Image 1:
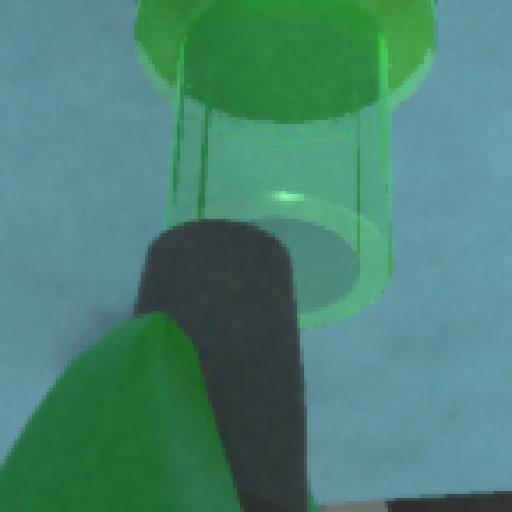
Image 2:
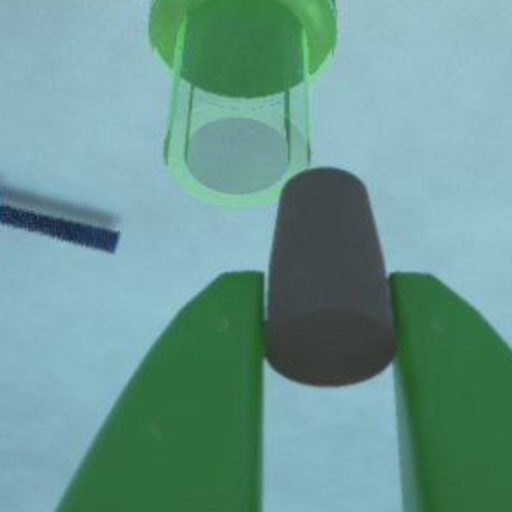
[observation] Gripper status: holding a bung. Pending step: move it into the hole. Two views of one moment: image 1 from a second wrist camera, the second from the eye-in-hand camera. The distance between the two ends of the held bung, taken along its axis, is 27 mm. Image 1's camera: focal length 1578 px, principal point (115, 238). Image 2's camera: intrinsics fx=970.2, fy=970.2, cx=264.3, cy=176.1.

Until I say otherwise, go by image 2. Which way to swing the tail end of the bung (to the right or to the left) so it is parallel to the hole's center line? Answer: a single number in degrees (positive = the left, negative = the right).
0
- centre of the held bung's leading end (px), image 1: (218, 263)
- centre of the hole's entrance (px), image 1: (276, 268)
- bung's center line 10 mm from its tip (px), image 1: (212, 356)
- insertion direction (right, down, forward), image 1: [0.09, -0.79, 0.60]
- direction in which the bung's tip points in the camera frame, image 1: [0.09, -0.80, 0.60]
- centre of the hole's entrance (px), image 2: (237, 157)
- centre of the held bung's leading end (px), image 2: (323, 198)
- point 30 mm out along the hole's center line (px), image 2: (230, 313)
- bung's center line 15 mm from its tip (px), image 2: (327, 277)
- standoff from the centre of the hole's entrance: 9 mm
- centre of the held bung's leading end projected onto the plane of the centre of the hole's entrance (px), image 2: (322, 159)
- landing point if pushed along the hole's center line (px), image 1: (222, 190)
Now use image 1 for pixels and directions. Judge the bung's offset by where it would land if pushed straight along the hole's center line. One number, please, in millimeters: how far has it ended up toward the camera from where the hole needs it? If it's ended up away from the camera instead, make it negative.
+12 mm
